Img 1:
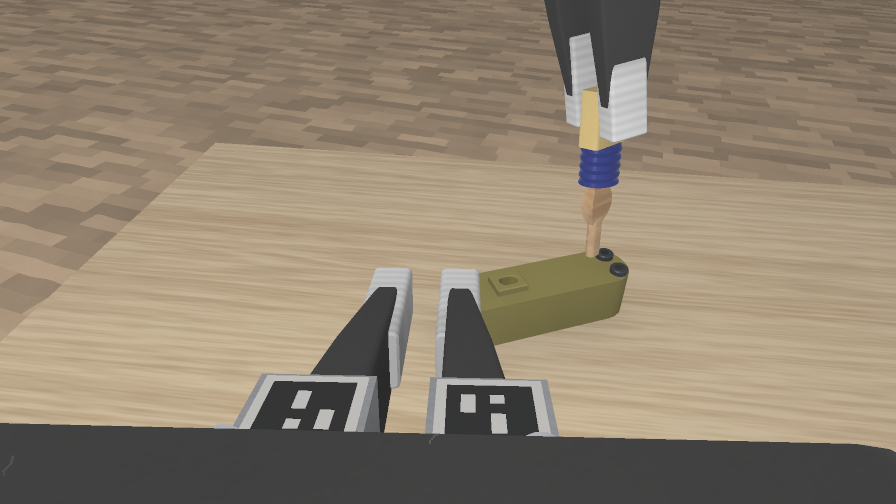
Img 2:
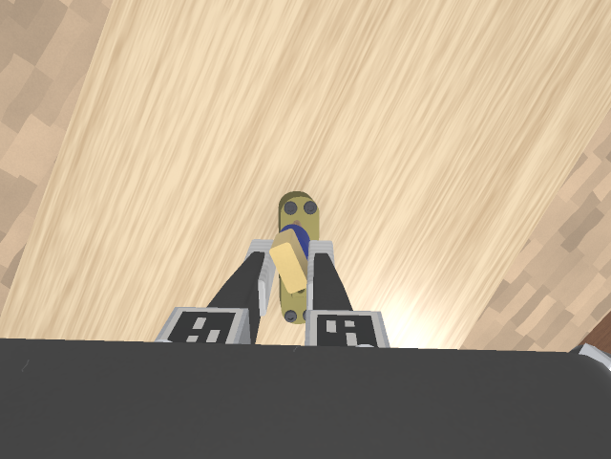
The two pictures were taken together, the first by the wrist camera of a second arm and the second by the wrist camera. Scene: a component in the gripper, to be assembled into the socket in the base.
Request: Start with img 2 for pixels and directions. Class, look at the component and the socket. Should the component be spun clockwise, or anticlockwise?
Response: clockwise
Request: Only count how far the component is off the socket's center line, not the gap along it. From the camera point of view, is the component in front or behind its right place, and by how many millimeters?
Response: In front, 33.2 mm
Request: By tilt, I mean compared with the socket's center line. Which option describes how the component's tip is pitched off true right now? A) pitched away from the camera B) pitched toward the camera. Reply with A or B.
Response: A
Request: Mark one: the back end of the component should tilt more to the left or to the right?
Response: right
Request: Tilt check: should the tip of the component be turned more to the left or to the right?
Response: left
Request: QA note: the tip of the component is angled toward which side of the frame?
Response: Right
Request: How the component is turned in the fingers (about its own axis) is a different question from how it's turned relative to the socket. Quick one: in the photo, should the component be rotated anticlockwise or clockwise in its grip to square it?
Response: It should be rotated clockwise in its grip.
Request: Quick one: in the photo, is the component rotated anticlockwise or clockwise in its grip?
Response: It's rotated anticlockwise in its grip.
